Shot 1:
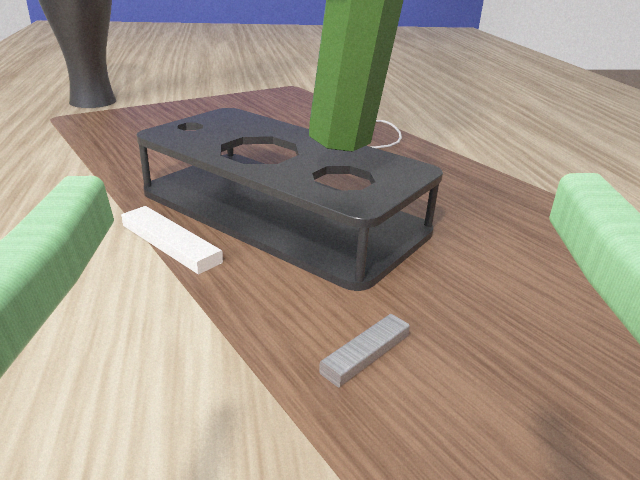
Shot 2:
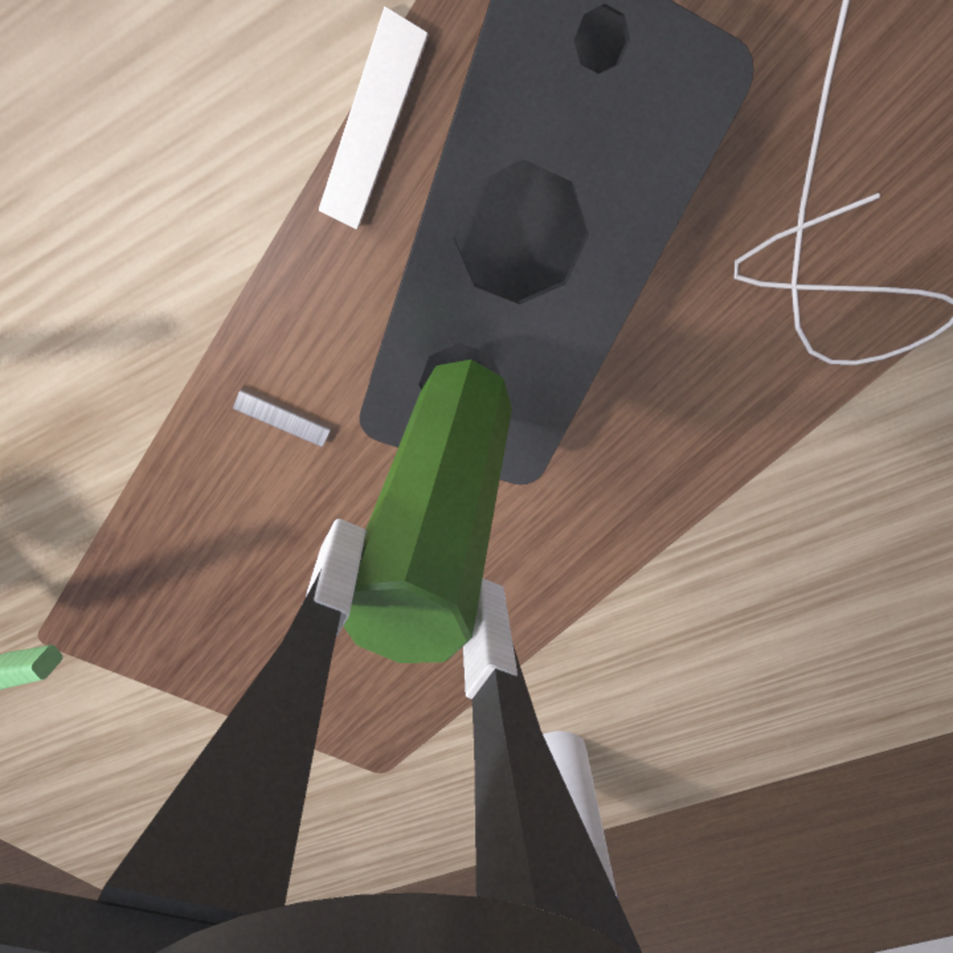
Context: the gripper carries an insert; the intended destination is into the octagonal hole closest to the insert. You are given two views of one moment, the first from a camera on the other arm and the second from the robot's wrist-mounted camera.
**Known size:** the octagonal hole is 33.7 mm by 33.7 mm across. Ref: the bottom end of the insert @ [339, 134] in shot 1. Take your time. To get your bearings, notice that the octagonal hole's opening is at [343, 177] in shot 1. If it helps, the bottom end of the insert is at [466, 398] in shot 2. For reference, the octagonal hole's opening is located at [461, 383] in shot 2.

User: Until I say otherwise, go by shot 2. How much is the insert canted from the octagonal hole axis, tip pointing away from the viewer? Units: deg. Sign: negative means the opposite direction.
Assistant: -8
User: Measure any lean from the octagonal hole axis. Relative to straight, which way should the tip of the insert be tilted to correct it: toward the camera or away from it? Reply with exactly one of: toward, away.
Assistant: away
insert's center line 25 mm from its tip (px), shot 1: [347, 92]
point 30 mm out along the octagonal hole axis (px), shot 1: [347, 125]
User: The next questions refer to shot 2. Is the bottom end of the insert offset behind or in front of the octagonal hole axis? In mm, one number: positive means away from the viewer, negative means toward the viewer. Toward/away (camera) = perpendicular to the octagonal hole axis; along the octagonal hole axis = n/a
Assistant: -4
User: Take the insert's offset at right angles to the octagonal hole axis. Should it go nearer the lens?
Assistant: No
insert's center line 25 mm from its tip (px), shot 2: [455, 436]
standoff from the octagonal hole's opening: 24 mm
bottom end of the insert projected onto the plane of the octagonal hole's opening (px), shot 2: [465, 374]
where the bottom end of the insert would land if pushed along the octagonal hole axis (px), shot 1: [336, 175]
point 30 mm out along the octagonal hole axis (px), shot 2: [462, 415]
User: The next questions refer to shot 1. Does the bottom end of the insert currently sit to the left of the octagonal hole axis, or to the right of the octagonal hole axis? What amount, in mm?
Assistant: 4 mm left
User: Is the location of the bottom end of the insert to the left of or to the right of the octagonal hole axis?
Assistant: left
